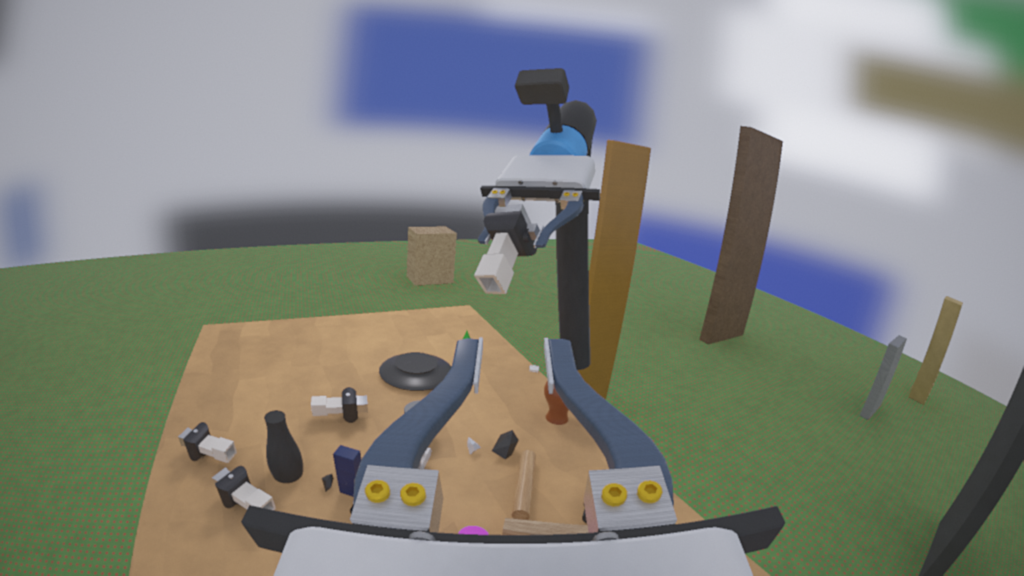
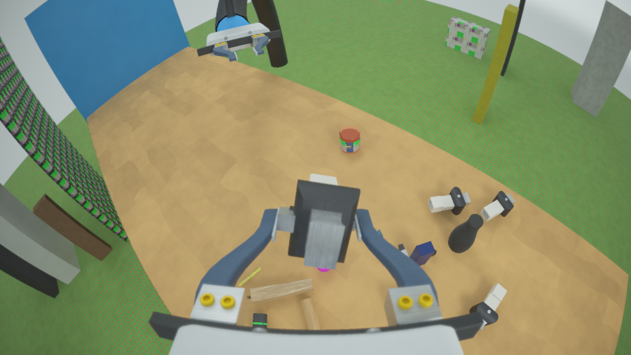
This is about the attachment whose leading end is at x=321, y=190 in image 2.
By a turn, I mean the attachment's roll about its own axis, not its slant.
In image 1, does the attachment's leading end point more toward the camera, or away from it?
toward
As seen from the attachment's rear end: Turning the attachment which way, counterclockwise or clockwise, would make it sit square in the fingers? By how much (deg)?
8.7° counterclockwise
